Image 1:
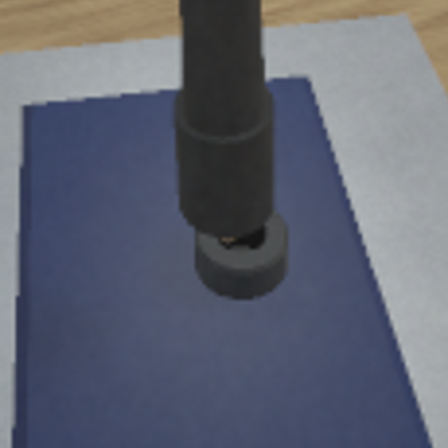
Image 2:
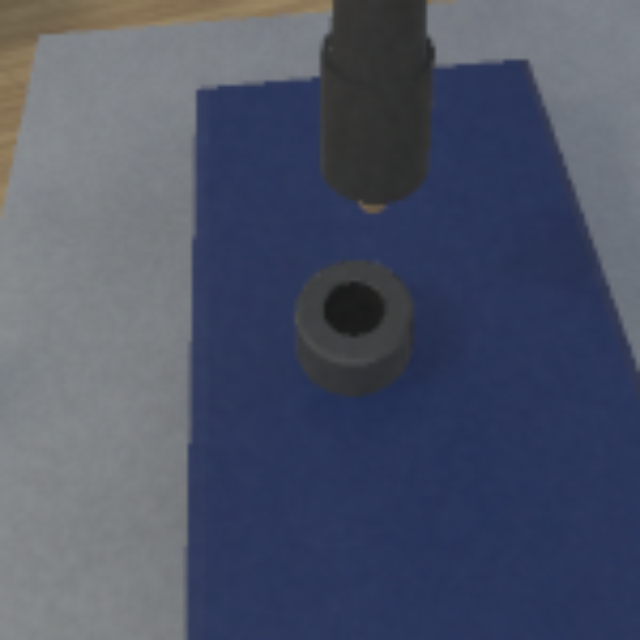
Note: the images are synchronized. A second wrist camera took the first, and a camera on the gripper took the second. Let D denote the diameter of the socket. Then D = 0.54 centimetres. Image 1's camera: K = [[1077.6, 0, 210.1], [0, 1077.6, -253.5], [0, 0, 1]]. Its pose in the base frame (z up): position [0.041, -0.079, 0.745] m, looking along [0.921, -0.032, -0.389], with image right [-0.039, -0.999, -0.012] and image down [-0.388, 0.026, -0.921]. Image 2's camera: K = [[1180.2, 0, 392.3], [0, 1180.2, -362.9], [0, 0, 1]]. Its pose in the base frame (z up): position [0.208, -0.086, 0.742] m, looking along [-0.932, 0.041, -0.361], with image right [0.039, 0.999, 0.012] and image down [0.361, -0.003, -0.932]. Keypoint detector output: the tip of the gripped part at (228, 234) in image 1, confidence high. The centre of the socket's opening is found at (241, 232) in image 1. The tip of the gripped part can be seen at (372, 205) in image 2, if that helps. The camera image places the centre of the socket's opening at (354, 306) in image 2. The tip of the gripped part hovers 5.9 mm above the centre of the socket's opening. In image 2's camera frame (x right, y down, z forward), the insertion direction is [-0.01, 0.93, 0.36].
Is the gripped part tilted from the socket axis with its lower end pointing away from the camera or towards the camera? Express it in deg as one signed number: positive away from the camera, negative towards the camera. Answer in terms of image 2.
-1.4

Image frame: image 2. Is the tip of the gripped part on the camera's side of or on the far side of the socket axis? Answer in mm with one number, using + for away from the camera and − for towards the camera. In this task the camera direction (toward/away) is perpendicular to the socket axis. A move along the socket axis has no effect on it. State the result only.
5.8

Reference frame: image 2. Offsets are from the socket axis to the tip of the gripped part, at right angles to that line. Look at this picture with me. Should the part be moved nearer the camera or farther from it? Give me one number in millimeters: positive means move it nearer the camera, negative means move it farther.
+5.8 mm

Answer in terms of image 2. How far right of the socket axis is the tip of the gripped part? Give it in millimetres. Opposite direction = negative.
1.7
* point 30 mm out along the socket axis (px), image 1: (241, 11)
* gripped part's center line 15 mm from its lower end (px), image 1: (224, 125)
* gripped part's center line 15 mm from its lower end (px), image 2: (377, 74)
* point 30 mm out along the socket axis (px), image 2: (354, 37)
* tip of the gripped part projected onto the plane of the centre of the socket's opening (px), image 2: (372, 252)
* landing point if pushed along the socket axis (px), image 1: (228, 275)

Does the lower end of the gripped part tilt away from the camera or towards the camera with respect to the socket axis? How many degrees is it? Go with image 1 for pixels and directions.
1.4 degrees away

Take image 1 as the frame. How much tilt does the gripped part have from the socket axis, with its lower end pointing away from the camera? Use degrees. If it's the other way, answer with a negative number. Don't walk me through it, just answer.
1.4
